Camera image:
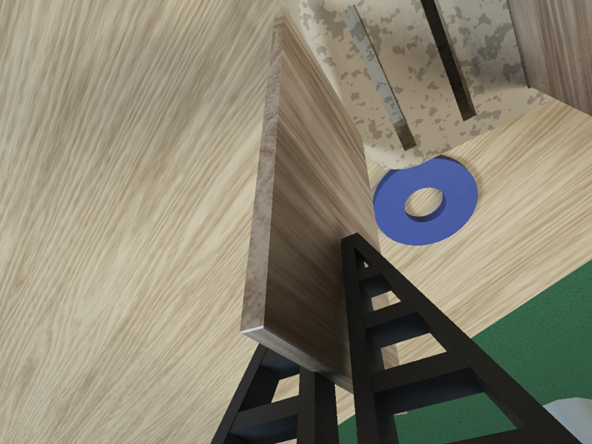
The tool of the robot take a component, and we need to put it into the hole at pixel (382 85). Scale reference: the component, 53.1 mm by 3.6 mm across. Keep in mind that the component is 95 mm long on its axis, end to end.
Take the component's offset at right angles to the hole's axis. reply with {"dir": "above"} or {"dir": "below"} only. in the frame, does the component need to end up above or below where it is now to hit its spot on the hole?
{"dir": "below"}

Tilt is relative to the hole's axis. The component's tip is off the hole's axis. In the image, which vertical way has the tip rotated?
Up

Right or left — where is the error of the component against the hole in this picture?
Left
